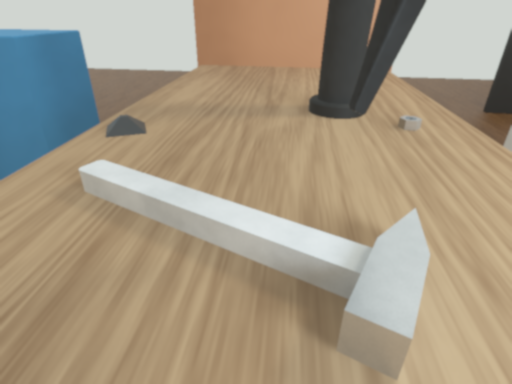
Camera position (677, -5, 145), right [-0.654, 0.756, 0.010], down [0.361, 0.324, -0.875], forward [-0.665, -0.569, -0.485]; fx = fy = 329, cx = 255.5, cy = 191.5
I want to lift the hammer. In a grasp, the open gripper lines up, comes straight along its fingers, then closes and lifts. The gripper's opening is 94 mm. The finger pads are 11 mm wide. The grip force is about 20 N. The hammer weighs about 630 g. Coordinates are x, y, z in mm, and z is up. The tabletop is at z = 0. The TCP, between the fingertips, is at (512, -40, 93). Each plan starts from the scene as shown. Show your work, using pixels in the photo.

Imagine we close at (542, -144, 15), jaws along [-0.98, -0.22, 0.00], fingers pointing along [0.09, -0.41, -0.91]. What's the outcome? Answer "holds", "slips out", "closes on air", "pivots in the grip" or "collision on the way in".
Open fingertips: (188, 259) and (261, 192)
Their height above the table: 15 mm
Way in: clear.
The fingers overlap it by 9 mm from their tips.
Width at the pads: 25 mm
Once gripped, the pads press on it head-on.
Weight: about 630 g
Center of mass: (358, 271)
That's more twist than the pads can resist.
Answer: pivots in the grip

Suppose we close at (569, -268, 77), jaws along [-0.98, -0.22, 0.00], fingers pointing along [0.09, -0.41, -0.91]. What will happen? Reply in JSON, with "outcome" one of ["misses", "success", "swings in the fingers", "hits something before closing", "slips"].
Open fingertips: (27, 124) and (134, 96)
Their height above the table: 77 mm
Way in: clear.
Between the pads: nothing. They close 59 mm short of it.
Answer: {"outcome": "misses"}
